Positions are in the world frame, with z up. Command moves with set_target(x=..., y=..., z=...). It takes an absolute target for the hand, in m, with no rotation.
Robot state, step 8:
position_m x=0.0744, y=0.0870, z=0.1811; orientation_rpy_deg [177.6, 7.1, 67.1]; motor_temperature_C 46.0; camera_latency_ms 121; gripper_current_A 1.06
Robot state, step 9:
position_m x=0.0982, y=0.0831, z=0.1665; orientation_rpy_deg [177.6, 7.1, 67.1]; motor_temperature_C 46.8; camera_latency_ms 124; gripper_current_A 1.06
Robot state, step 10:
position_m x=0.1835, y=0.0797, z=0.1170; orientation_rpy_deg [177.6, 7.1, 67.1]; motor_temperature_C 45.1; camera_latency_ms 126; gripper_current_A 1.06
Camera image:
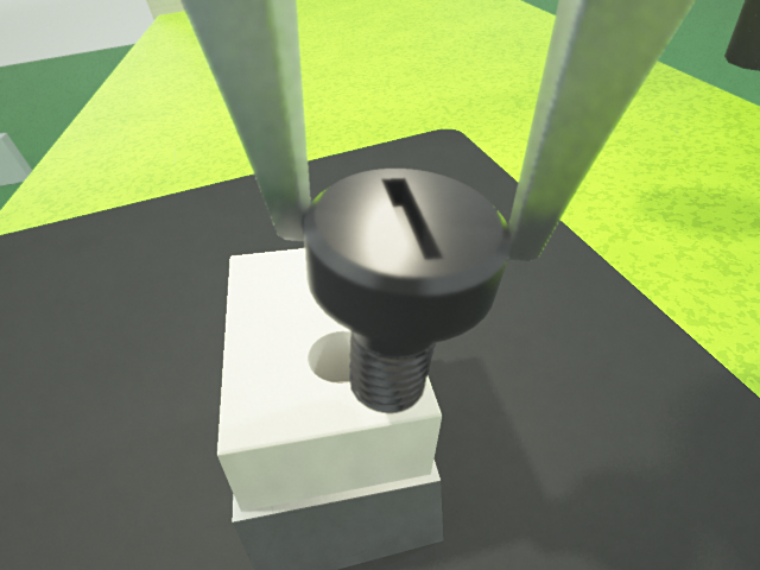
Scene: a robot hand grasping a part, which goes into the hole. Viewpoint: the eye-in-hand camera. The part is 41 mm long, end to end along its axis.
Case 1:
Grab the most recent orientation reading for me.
[177.6, 7.1, 67.1]
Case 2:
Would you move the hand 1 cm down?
set_target(x=0.1835, y=0.0797, z=0.1070)
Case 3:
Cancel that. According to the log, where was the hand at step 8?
x=0.0744, y=0.0870, z=0.1811
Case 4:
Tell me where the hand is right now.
x=0.1835, y=0.0797, z=0.1170
